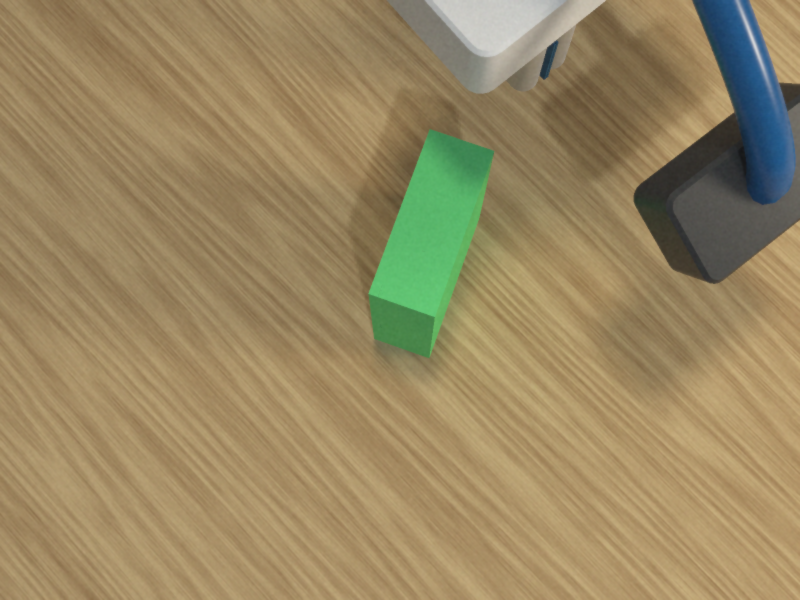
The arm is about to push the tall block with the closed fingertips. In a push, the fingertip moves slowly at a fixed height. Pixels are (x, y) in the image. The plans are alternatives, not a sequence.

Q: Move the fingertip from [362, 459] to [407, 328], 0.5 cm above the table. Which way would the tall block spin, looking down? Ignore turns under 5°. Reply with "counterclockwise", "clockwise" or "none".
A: none

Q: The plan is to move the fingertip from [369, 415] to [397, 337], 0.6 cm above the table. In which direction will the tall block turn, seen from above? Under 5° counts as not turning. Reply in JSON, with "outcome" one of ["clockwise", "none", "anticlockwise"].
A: {"outcome": "none"}

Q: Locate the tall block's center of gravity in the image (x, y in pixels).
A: [429, 252]
